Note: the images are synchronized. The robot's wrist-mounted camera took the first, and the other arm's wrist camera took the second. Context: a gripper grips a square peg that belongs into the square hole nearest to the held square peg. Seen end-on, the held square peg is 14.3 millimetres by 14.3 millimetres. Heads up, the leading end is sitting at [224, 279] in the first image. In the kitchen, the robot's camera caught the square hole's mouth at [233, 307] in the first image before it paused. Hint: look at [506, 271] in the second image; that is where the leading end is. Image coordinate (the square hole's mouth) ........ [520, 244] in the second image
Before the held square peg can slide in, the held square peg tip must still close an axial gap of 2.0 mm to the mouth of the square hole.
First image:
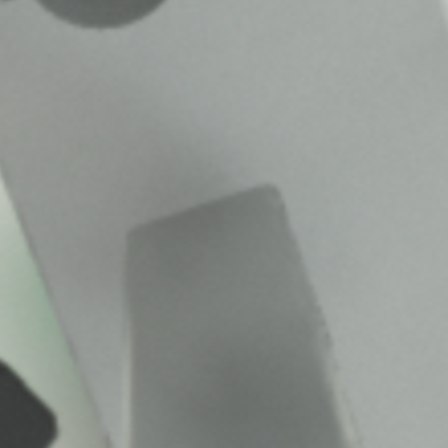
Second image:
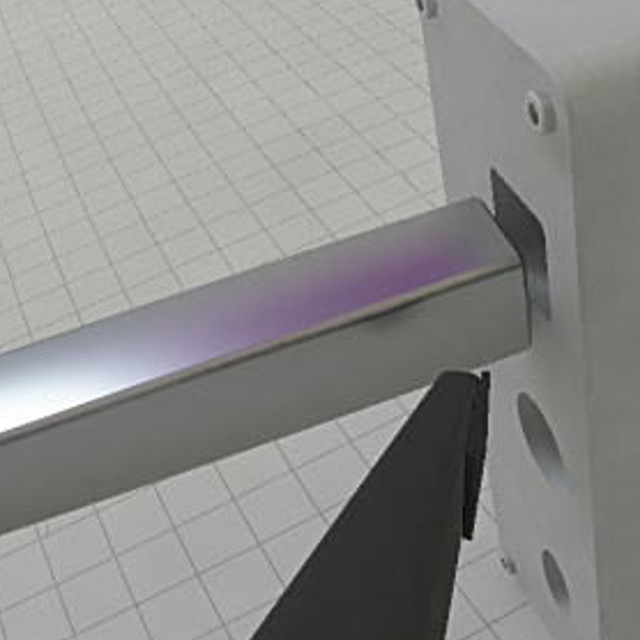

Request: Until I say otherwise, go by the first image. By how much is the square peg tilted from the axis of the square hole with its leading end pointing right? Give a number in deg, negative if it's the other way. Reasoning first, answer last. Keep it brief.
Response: Leading end at [224, 279]
30 mm back along its center line: [241, 381]
If it were straight, that would be at [229, 385]
The difference has a component of 12.6 px right
At about 13.37 px/mm, that's 12.6 / 13.37 = 0.9 mm
Its rear end leans asin(0.9 / 30) = 2° that way, so its leading end points left
So: -2
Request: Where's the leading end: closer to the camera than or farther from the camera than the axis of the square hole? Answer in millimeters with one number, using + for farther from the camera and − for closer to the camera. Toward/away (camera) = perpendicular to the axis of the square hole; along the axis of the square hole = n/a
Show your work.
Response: The first image: leading end at [224, 279], square hole at [233, 307]
The second image: leading end at [506, 271], square hole at [520, 244]
Let g be the gap along the axis, d the offset away from the first image's camera, and s the offset to the right in the first image
s ≈ -0.7 mm
In the first image it looks -2.6 mm out along the axis: 0.28 g + 0.96 d + 0.01 s = -2.6
In the second image it looks 2.6 mm out along the axis: 0.95 g - 0.25 d + 0.17 s = 2.6
Solving: g = 2.0 mm, d = -3.3 mm
So: -3.3
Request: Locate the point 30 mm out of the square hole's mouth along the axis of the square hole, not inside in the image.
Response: [240, 416]
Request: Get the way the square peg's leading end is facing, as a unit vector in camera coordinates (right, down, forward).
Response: [-0.05, -0.27, 0.96]
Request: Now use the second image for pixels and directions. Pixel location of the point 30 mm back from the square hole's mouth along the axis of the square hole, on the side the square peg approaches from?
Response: [276, 332]
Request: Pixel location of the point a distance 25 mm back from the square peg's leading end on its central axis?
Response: [305, 339]
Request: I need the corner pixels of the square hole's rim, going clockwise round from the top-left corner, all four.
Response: [488, 162], [544, 226], [552, 326], [500, 259]
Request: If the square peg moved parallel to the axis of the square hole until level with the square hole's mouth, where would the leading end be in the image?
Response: [521, 265]
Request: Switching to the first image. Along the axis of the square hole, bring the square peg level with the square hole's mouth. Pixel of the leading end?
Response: [223, 273]
